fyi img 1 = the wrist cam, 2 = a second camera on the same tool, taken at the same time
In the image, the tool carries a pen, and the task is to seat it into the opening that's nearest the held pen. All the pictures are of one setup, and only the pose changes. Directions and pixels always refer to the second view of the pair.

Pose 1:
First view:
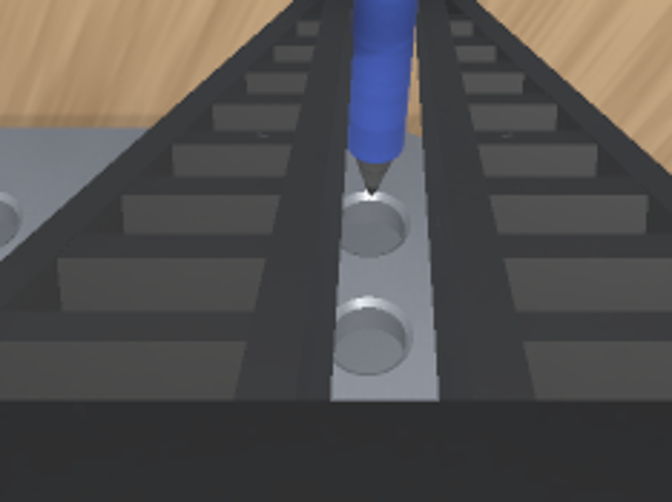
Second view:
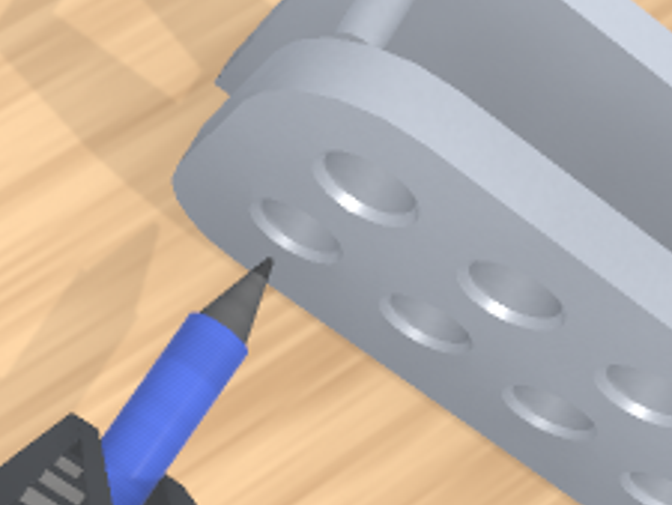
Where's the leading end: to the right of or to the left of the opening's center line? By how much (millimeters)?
Left, 0.8 mm
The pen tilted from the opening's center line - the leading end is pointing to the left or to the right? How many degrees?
Right, 3°

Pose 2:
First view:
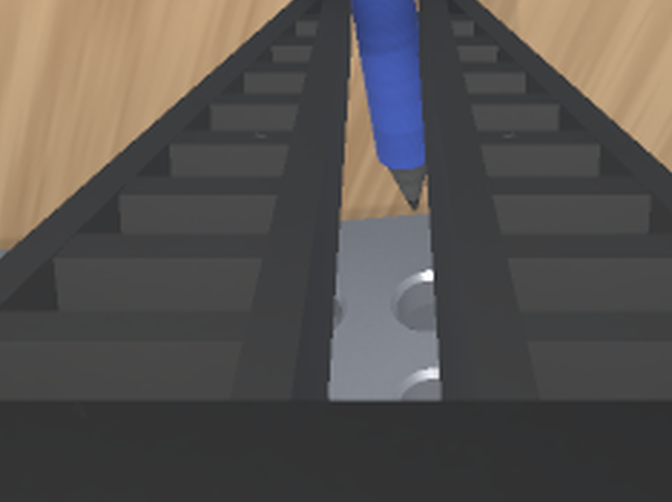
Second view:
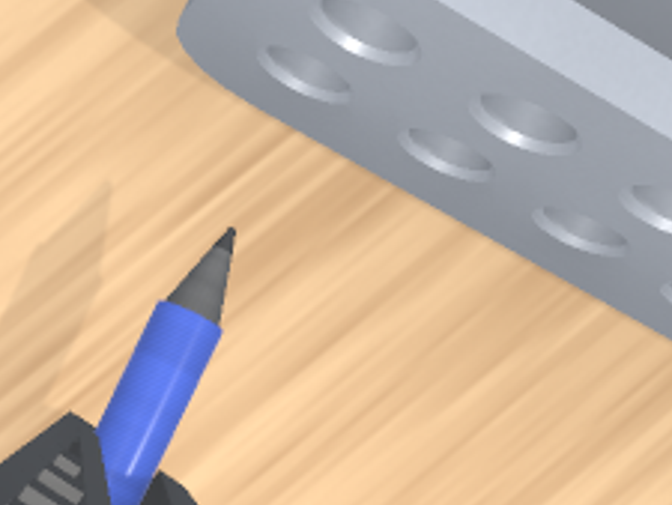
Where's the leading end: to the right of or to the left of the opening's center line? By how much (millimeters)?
Right, 0.3 mm
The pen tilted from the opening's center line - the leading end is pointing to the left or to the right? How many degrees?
0°

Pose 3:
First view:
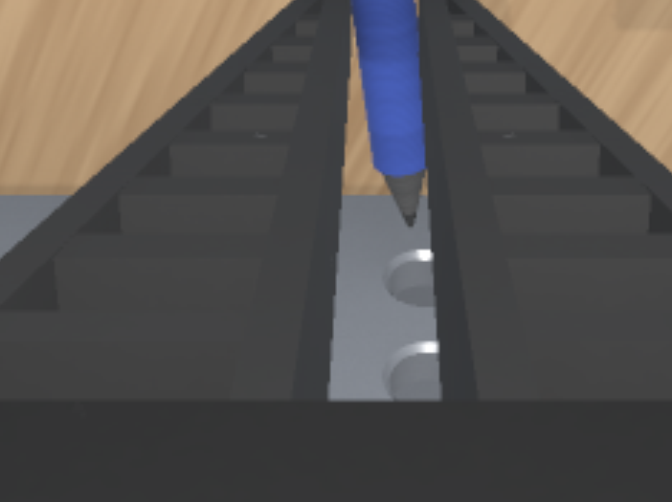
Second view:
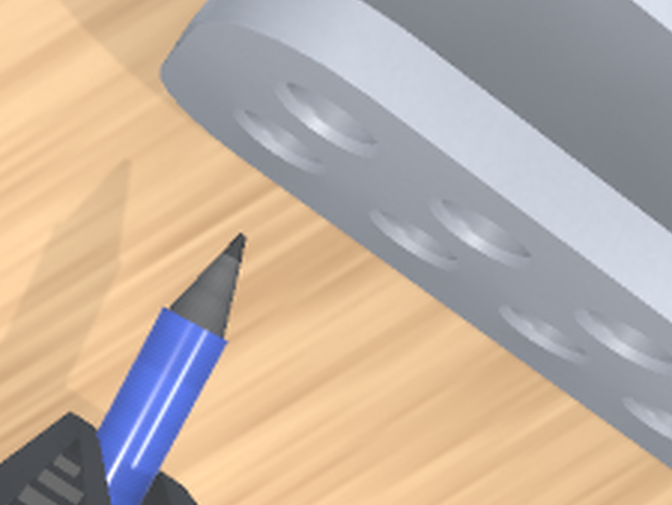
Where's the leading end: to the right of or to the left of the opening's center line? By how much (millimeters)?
Right, 2.4 mm
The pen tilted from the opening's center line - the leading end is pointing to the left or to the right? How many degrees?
Left, 6°

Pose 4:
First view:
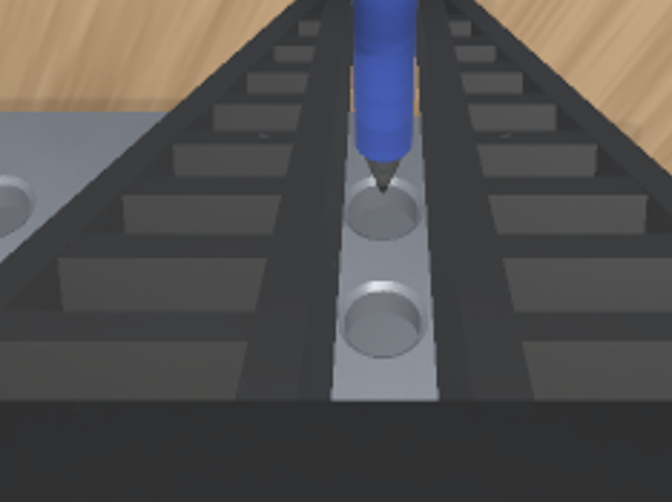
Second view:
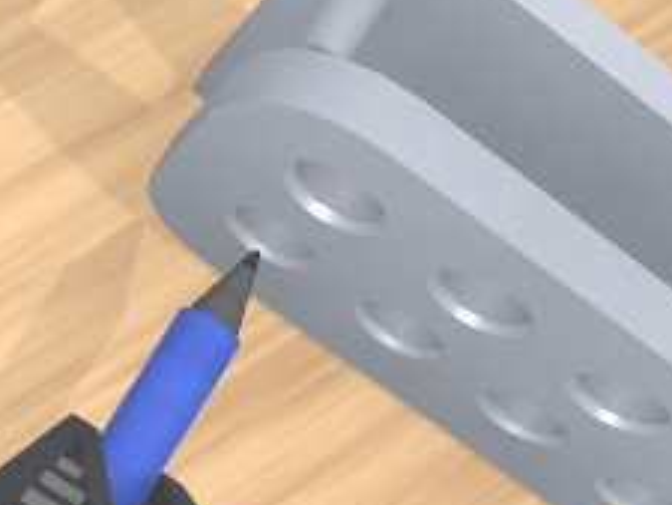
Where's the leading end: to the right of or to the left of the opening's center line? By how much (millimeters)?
Left, 0.4 mm
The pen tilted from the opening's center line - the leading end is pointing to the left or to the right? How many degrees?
0°

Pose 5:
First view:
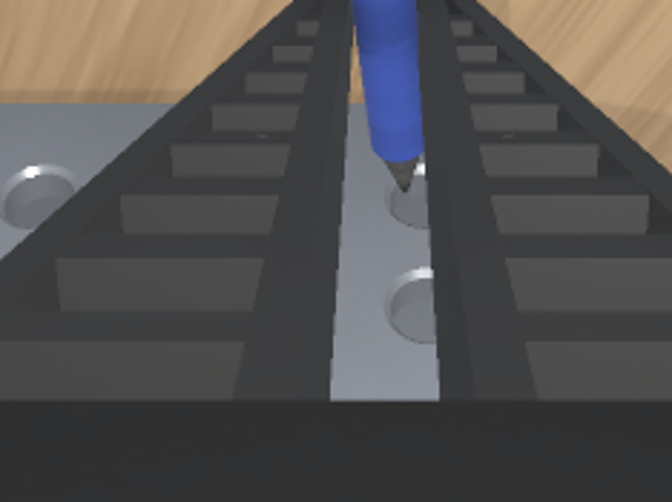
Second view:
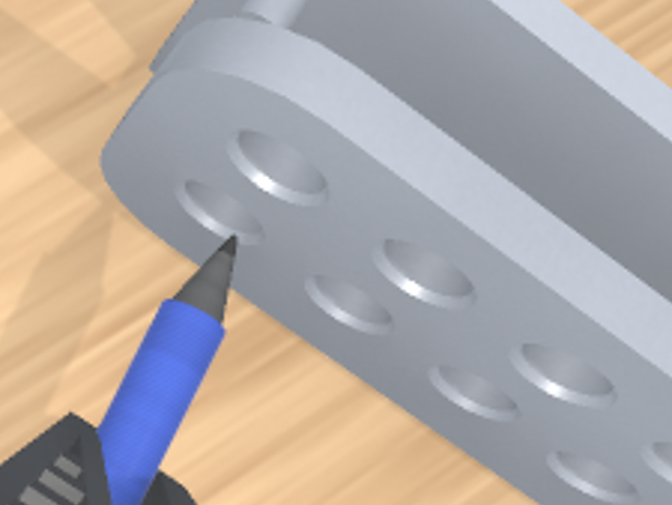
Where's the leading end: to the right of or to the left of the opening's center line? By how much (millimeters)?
Right, 3.0 mm
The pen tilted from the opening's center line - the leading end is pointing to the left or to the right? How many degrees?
Left, 5°

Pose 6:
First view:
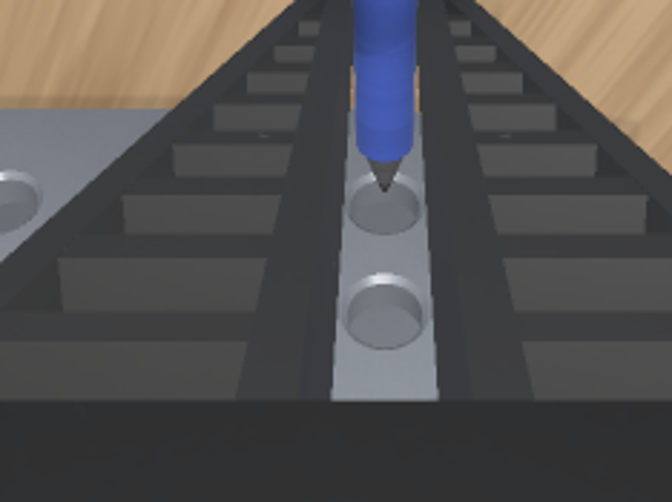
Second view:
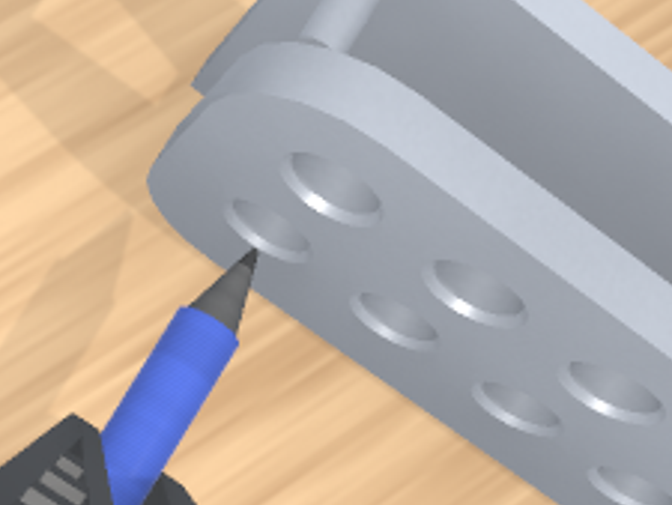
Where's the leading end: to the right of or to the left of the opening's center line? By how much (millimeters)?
0.0 mm
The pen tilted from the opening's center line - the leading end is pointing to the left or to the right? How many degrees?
0°
